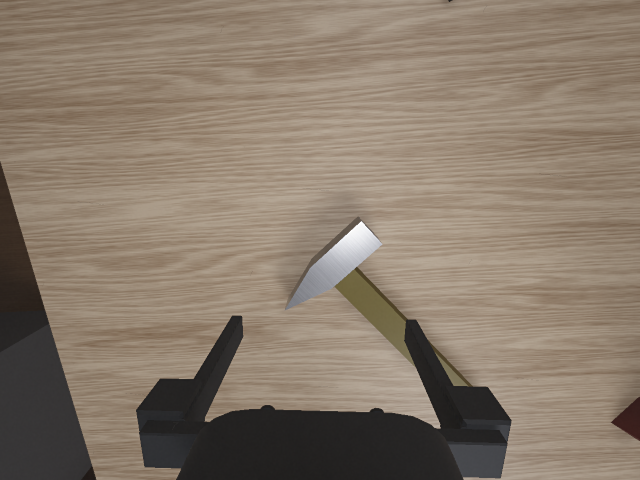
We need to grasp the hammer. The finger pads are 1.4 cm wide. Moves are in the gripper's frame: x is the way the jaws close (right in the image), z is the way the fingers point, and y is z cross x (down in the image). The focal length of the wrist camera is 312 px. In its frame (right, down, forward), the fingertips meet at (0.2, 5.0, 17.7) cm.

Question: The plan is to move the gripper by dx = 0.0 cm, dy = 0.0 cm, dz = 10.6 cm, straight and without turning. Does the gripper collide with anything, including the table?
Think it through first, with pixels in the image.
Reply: Path of the gripper's tip: (323, 328) to (324, 267)
Height above the table: 12.3 cm to 1.7 cm
Nothing is in the way.
Answer: No
